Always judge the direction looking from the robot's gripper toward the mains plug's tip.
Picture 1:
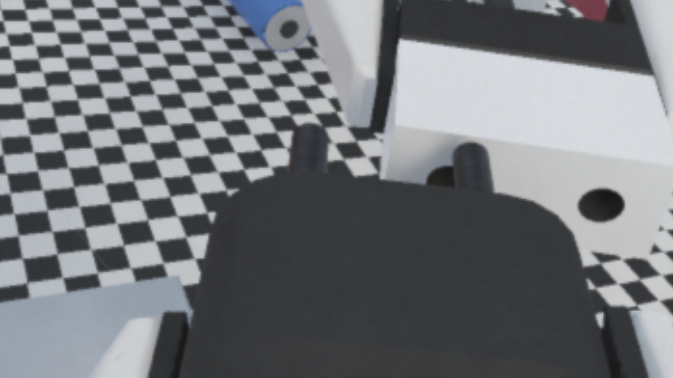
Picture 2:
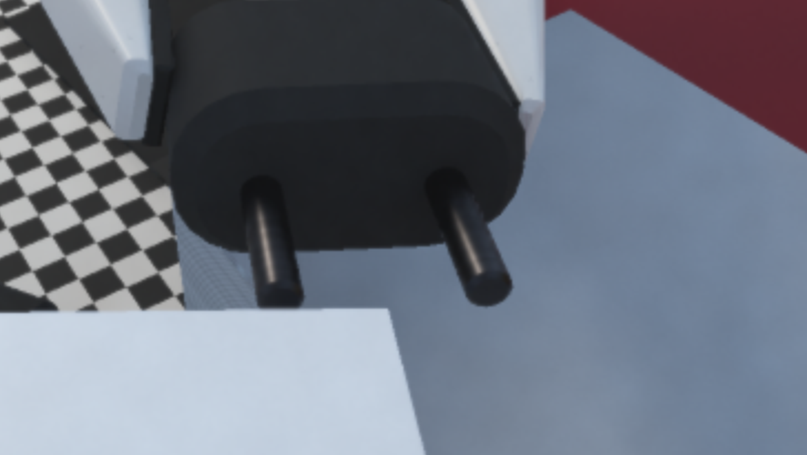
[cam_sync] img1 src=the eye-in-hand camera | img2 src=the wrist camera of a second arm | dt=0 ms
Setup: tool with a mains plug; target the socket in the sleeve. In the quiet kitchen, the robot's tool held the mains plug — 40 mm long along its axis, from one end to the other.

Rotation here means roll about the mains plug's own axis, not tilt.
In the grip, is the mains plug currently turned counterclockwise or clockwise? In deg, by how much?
10 deg clockwise

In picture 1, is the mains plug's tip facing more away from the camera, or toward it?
away

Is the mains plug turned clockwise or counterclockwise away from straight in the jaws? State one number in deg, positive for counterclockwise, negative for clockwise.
-10
